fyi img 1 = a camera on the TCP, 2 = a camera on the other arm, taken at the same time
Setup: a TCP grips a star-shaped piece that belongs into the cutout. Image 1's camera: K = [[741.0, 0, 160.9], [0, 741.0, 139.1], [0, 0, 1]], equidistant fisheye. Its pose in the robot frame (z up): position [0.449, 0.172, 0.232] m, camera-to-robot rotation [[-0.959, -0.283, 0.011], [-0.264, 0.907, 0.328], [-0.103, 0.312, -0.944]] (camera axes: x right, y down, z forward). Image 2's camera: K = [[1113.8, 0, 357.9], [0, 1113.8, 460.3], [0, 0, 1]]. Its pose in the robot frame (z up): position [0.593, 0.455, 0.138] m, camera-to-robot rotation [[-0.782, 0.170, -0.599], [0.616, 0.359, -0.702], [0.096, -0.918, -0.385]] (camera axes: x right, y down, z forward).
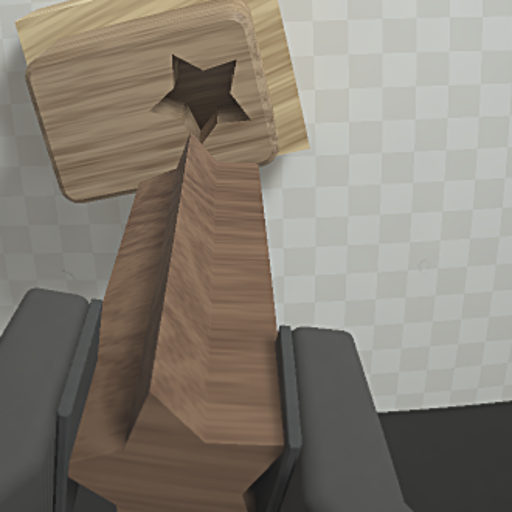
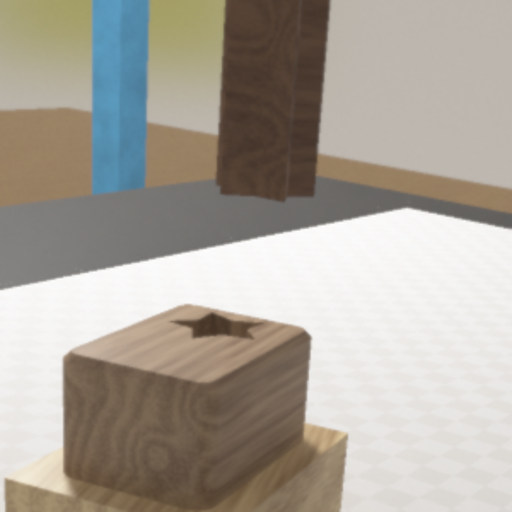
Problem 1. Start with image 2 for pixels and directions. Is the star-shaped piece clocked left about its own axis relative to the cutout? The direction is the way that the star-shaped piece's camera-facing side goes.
Yes
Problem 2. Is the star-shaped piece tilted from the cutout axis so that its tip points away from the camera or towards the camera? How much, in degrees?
Towards, 1°
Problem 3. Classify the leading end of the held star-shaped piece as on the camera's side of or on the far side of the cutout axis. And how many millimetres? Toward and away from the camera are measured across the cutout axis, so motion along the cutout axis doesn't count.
Camera's side, 5 mm
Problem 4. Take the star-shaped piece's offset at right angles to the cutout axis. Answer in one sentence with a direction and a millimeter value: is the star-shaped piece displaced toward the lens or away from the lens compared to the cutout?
It is displaced 5 mm toward the lens.
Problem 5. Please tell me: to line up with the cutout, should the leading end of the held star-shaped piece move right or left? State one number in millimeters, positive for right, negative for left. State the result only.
-9
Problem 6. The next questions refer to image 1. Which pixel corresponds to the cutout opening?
[201, 99]
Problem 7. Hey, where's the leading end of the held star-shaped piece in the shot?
[201, 190]
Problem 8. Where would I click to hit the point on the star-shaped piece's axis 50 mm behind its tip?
[190, 318]
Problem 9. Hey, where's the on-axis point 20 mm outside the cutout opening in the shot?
[196, 123]
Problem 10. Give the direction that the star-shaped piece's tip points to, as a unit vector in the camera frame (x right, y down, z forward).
[0.08, -0.30, 0.95]
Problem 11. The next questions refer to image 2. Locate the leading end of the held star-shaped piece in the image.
[261, 192]
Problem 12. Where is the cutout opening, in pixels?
[218, 326]
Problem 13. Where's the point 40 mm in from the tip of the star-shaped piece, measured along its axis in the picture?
[273, 15]
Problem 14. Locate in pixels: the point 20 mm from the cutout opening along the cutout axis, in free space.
[222, 249]
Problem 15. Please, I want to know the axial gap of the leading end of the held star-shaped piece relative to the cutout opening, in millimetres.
35 mm
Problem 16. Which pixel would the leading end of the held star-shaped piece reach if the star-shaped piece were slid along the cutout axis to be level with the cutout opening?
[252, 334]
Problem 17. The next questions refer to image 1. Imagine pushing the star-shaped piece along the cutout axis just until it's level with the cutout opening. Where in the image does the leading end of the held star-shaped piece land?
[209, 137]
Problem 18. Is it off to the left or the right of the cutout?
right
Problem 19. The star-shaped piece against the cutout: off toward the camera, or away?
away
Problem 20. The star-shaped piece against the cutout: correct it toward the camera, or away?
toward the camera
